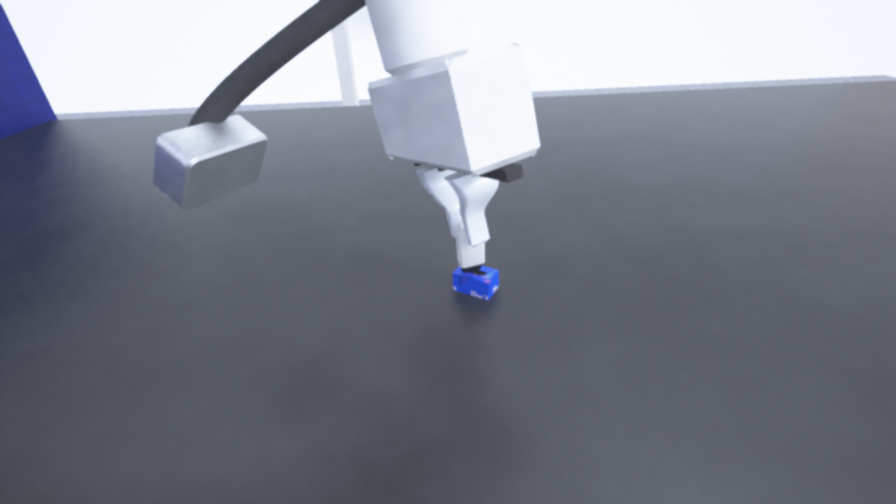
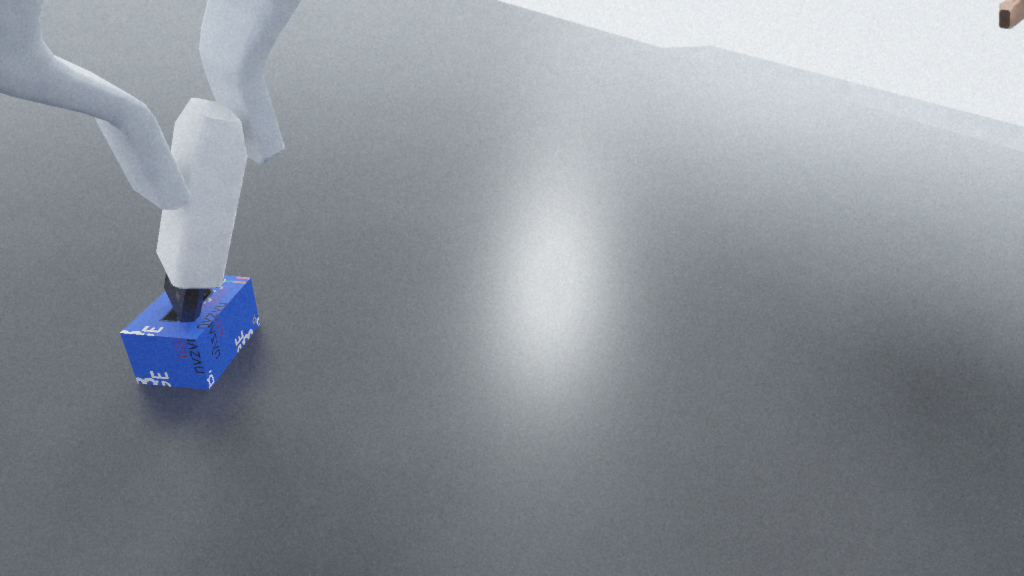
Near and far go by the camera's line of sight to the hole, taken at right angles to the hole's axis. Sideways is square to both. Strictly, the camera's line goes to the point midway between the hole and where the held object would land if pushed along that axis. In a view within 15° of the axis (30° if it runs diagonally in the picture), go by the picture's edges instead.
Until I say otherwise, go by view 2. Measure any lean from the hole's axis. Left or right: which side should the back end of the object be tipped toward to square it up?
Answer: Left
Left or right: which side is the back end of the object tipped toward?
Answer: Right
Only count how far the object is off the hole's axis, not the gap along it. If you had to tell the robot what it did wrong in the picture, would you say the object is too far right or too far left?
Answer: I'd say it's too far left.
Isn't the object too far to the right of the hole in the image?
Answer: No
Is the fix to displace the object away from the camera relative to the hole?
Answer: Yes
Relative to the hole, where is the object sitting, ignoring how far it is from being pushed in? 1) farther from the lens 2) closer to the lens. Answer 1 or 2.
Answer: 2
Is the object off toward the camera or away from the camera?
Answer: toward the camera
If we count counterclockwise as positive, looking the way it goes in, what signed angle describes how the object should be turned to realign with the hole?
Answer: -43°
